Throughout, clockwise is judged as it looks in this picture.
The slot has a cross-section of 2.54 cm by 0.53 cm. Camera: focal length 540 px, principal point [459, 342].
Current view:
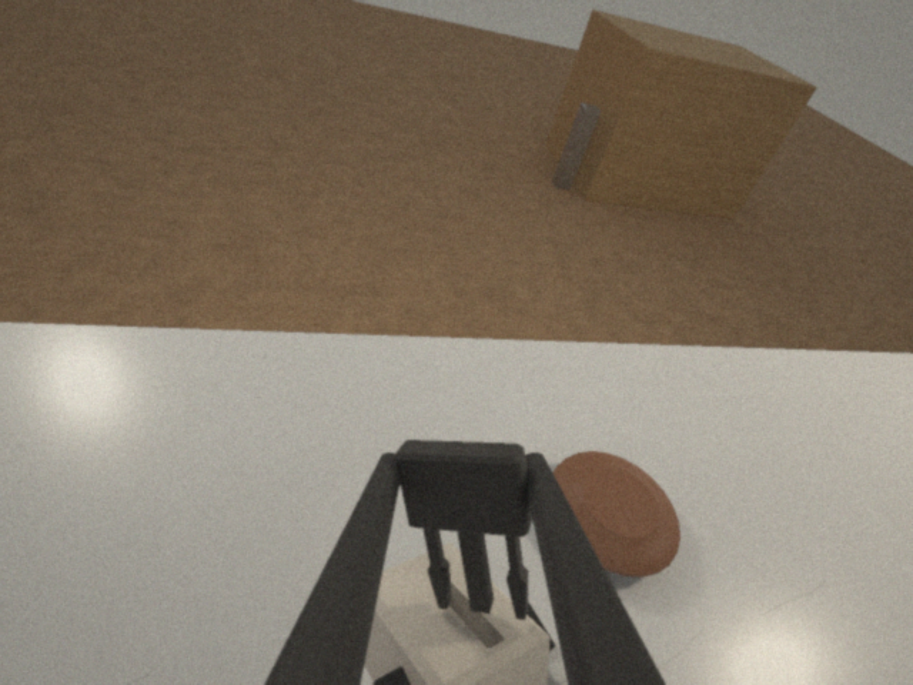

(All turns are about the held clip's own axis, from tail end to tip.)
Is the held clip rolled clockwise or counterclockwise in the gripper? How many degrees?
16.5 degrees clockwise

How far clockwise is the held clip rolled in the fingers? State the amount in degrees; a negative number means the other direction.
16.5

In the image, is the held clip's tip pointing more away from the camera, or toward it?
away
